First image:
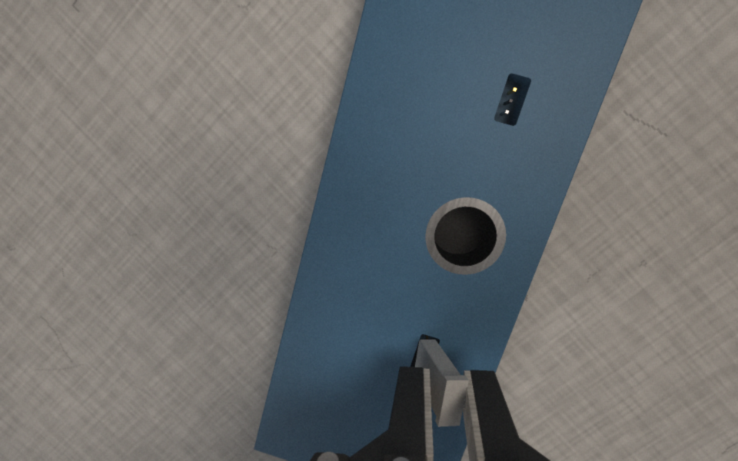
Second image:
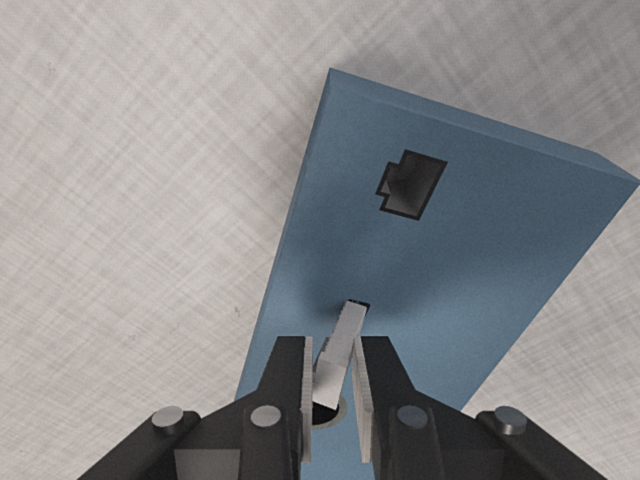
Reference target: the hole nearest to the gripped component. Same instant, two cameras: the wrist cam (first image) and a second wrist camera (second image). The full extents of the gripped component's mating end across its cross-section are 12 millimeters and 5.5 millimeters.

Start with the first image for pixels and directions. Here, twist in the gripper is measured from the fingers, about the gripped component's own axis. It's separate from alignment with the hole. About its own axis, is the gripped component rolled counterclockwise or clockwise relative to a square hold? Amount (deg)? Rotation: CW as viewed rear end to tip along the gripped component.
clockwise, 8°

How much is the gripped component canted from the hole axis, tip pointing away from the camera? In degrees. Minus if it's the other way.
-5

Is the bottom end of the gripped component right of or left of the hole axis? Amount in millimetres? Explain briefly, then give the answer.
Tip at (424, 356), hole at (424, 354)
Gap along the axis ≈ 1.0 mm
Pushed straight in, it lands at (424, 355)
Its miss has a component of 0.5 px left
Scale that way ≈ 3.23 px/mm
Offset = 0.5 / 3.23 = 0.2 mm
Final answer: left, 0.2 mm

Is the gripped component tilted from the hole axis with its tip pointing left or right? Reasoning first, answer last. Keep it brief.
Tip at (424, 356)
20 mm back along its center line: (450, 399)
If it were straight, that would be at (427, 396)
The difference has a component of 22.9 px right
At about 3.91 px/mm, that's 22.9 / 3.91 = 5.9 mm
Its rear end leans asin(5.9 / 20) = 17° that way, so its tip points left
Final answer: left

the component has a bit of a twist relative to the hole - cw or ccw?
ccw

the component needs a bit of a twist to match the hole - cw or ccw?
cw

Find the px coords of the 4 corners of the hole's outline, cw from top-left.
(421, 333), (440, 339), (428, 374), (409, 368)

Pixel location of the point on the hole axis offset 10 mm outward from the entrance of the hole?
(426, 372)

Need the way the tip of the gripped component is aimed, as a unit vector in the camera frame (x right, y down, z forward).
[-0.20, -0.24, 0.95]

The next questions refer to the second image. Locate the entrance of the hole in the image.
(351, 319)

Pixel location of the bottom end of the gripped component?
(352, 320)

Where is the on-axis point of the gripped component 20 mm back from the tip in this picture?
(329, 379)

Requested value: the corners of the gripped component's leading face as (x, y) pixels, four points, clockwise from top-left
(346, 299), (367, 306), (358, 340), (338, 334)

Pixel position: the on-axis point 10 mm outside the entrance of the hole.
(353, 348)

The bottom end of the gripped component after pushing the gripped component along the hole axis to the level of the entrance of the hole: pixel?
(352, 318)

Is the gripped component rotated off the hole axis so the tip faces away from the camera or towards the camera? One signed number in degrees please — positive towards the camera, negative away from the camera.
-5

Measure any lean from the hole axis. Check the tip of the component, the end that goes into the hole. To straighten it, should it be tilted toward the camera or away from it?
Toward the camera

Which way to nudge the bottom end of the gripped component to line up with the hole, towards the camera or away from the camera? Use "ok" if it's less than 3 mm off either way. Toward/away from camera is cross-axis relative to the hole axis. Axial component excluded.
ok
